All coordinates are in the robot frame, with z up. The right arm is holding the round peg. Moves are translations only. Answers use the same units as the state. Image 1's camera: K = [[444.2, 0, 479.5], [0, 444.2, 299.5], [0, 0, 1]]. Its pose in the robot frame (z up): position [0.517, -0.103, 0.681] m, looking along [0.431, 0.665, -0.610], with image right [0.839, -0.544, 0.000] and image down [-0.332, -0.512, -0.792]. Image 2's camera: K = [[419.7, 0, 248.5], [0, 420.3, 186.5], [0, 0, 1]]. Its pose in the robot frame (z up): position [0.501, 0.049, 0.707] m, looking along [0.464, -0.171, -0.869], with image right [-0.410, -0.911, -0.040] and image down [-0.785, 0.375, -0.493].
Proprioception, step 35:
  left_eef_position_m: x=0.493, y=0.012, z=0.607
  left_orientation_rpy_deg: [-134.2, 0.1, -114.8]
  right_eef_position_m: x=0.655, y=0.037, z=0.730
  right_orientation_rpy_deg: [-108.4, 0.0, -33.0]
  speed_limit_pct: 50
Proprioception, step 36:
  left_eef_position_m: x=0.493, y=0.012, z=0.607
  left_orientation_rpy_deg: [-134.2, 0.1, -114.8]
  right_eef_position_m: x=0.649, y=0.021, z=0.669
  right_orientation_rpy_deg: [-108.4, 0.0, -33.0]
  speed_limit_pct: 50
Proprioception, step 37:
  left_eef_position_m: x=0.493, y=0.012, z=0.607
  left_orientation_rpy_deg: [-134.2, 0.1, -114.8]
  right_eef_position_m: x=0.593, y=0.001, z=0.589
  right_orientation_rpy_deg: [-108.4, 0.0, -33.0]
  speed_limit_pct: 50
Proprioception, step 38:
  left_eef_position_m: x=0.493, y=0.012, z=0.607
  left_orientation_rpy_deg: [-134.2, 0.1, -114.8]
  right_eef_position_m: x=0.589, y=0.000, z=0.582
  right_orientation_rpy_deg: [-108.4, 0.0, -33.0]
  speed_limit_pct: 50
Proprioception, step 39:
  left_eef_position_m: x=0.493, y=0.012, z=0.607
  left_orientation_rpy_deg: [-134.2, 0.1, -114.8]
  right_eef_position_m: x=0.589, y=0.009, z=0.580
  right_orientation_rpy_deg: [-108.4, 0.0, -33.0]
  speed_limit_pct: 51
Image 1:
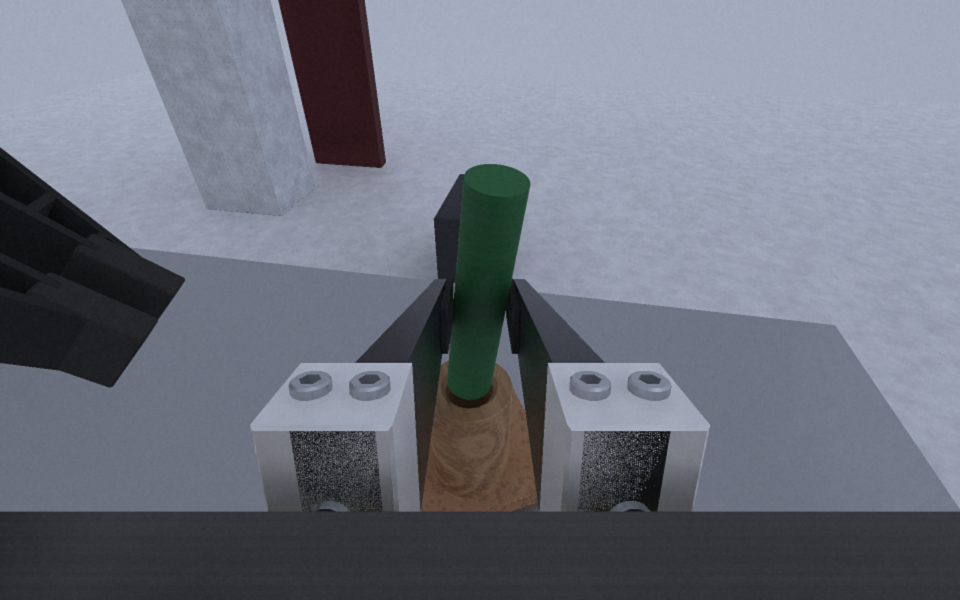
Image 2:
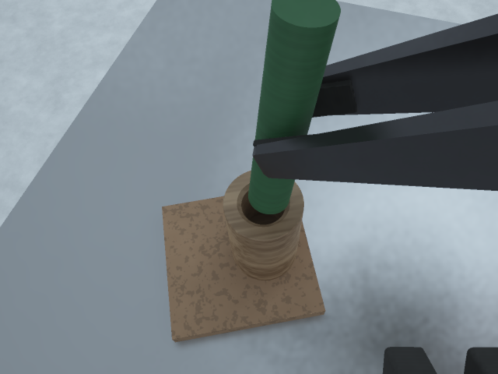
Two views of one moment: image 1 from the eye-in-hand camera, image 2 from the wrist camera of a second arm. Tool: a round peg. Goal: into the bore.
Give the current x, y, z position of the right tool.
x=0.589, y=0.009, z=0.580
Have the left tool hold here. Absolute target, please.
x=0.493, y=0.012, z=0.607
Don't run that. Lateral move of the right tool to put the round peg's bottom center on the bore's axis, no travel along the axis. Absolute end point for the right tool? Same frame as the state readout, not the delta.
x=0.590, y=0.011, z=0.580
